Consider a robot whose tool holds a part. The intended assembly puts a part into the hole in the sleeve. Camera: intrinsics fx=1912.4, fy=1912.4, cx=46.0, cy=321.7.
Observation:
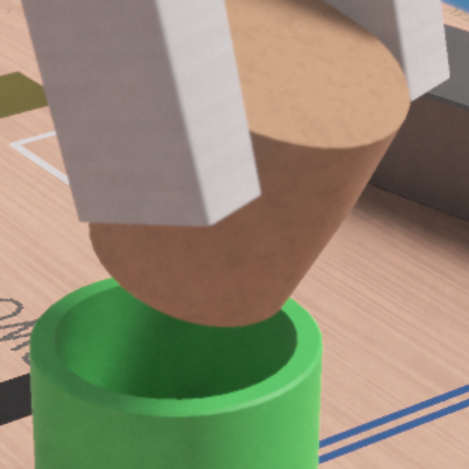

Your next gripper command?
Tilt the part's top 18.3 degrees left and 12.4 degrees farther from the camera, pivoting on its leading end. Move the part 2 mm left and 4 mm farther from the camera. Then push it straight in.

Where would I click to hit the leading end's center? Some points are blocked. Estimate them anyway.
(191, 251)

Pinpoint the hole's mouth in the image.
(175, 335)

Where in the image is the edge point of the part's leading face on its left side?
(88, 225)

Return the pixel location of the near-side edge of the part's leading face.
(184, 320)

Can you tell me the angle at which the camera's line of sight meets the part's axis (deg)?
52.9 degrees

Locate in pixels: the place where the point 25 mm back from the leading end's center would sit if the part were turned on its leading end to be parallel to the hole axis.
(191, 37)

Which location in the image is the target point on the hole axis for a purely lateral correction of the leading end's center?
(174, 235)

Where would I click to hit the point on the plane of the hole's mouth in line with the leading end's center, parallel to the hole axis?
(191, 352)

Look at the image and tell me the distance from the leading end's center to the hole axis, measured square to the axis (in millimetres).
4 mm
